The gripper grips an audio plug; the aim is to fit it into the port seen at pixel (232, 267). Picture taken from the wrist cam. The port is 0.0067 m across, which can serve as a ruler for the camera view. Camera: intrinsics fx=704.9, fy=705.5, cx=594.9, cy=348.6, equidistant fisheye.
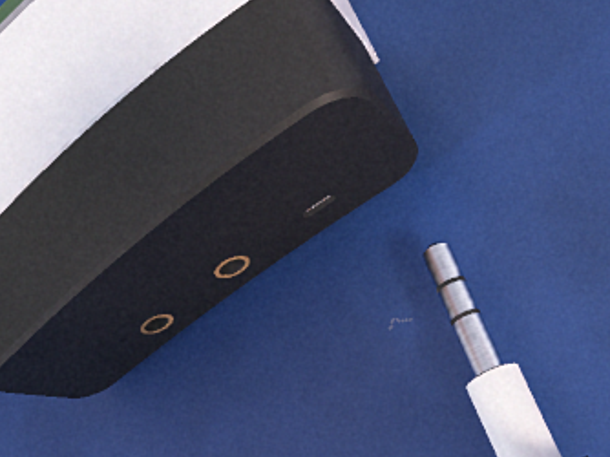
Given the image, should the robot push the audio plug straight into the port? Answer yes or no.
No. Tilt the audio plug's back end 4.2 deg to the right, pivoting on its tip. Shift the audio plug 42.5 mm to the left and 14.3 mm away from the viewer. Then guide it straight in.
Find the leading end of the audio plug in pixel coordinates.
(434, 247)
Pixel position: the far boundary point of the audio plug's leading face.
(435, 251)
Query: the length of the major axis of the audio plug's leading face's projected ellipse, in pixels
21
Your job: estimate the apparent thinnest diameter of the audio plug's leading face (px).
8
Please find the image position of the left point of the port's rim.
(219, 273)
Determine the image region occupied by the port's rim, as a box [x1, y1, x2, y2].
[219, 258, 245, 275]
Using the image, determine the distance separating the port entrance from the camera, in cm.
17.1 cm
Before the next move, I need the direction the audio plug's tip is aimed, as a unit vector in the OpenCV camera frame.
[-0.44, -0.88, 0.18]
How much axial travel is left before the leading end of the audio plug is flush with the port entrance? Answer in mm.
23.8 mm
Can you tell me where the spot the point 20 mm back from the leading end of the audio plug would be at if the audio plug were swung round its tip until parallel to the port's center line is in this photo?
(478, 329)
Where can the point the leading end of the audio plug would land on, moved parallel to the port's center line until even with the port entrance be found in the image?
(388, 158)
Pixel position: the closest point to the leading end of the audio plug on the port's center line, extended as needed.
(268, 356)
